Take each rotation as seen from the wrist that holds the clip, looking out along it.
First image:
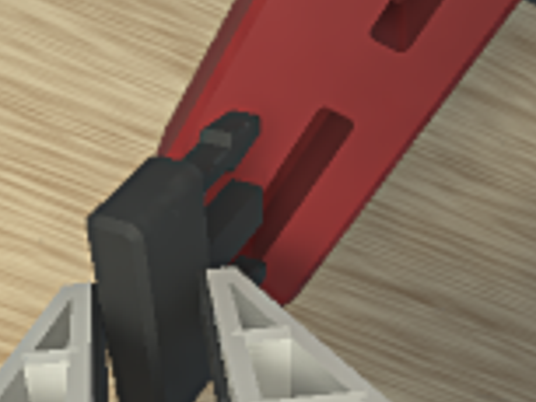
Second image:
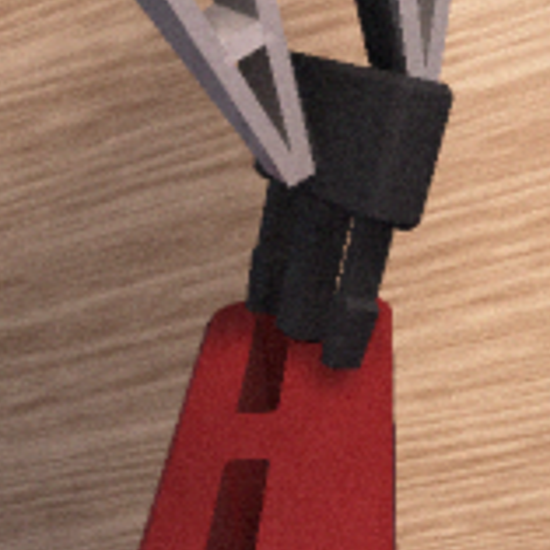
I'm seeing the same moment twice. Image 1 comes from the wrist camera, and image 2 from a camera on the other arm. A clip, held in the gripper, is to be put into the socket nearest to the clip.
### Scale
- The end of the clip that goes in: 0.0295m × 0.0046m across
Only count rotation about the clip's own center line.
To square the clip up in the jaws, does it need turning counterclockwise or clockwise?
Clockwise

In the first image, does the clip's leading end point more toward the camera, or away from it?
Away
